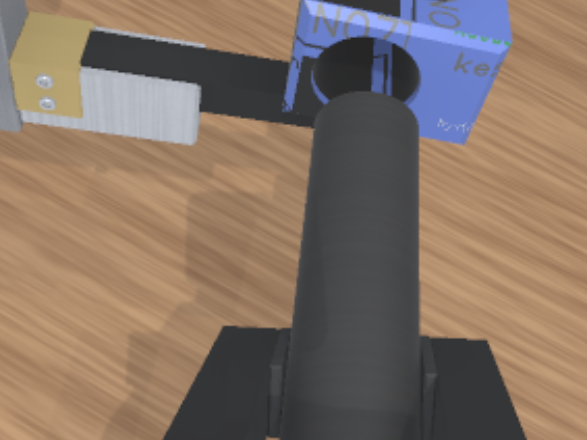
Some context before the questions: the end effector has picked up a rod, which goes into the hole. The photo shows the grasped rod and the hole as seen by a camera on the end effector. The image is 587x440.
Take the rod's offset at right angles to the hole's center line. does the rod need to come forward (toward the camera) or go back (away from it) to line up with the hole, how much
forward, 1 mm
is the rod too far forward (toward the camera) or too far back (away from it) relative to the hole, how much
too far back, 1 mm
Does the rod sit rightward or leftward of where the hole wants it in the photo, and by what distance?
Rightward, 1 mm
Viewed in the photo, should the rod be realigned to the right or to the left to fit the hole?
Left
